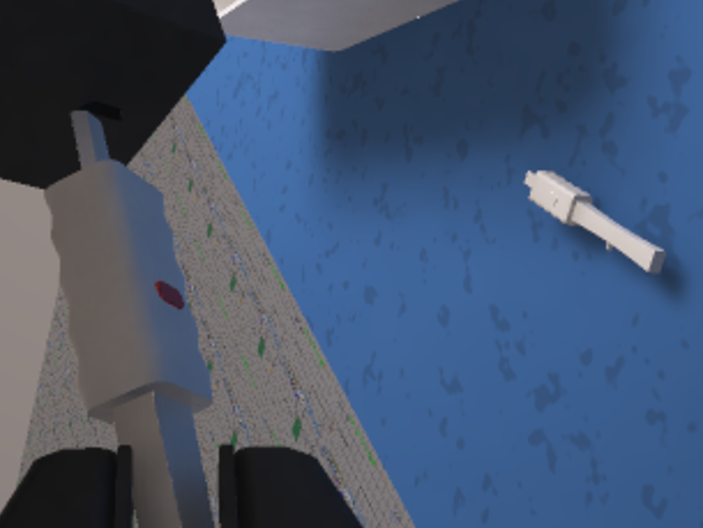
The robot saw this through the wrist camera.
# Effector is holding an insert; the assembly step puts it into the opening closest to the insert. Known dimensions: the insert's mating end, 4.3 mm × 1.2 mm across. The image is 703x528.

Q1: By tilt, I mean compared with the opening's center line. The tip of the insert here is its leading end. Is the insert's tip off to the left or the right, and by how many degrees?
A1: The left, 2°
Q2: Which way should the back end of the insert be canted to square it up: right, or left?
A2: It should be canted left.
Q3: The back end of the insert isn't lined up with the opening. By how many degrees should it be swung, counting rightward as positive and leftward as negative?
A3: -2°
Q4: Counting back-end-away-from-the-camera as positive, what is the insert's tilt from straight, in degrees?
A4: 8 degrees
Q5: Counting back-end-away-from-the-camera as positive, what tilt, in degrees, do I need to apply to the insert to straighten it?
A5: -8 degrees
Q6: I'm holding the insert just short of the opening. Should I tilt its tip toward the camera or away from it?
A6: Away from the camera.
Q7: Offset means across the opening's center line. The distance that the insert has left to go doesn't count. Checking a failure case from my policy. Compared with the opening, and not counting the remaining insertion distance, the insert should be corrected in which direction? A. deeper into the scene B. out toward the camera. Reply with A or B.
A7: A
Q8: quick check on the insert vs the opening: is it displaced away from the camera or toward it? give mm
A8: toward the camera, 1.1 mm
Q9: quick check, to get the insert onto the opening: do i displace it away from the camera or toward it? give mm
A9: away from the camera, 1.1 mm
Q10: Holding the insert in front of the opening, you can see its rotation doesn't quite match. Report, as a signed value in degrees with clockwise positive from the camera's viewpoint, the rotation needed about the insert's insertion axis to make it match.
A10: -27 degrees
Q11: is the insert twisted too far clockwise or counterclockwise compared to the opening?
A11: clockwise
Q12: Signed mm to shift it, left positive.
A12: -1.5 mm
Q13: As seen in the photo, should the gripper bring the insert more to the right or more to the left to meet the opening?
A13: It should bring it more to the right.
